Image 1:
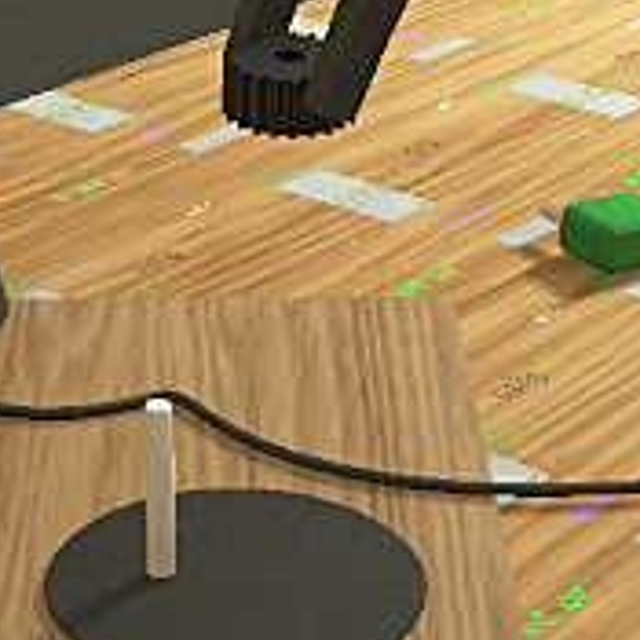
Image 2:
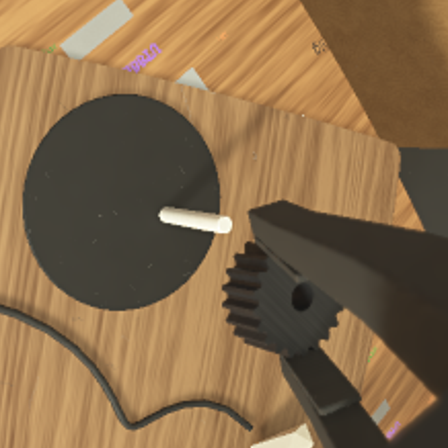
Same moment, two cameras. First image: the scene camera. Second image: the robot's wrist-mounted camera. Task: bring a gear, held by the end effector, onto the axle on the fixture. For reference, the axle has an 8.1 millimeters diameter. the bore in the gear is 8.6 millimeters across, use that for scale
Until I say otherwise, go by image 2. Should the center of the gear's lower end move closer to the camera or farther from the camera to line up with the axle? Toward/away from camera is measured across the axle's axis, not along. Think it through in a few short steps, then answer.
Image 2: leading end at [269, 291], axle at [225, 224]
Image 1: leading end at [287, 112], axle at [157, 404]
Let g be the gap along the axis, d the offset away from image 2's camera, and s the offset downward in image 2
s ≈ 20.4 mm
In image 2 it looks 17.4 mm out along the axis: 0.58 g + 0.82 d - 0.05 s = 17.4
In image 1 it looks 79.5 mm out along the axis: 0.9 g + 0.06 d + 0.44 s = 79.5
Solving: g = 80.7 mm, d = -34.6 mm
Answer: Farther

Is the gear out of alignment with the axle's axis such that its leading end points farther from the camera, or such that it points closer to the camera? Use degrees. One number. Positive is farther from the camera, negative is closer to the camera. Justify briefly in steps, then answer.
Leading end at [269, 291]
10 mm back along its center line: [289, 294]
If it were straight, that would be at [289, 297]
The difference has a component of 1.0 px closer to the camera
At about 2.42 px/mm, that's 1.0 / 2.42 = 0.4 mm
Its rear end leans asin(0.4 / 10) = 2° that way, so its leading end points farther from the camera
Answer: 2

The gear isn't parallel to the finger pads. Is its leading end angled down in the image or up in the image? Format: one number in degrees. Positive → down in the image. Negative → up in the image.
5
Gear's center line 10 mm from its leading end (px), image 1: [288, 77]
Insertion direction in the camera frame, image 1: [0.01, 0.88, 0.48]
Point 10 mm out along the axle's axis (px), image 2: [238, 227]
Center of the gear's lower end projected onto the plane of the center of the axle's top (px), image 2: [150, 255]
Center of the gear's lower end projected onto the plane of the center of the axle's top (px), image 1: [283, 378]
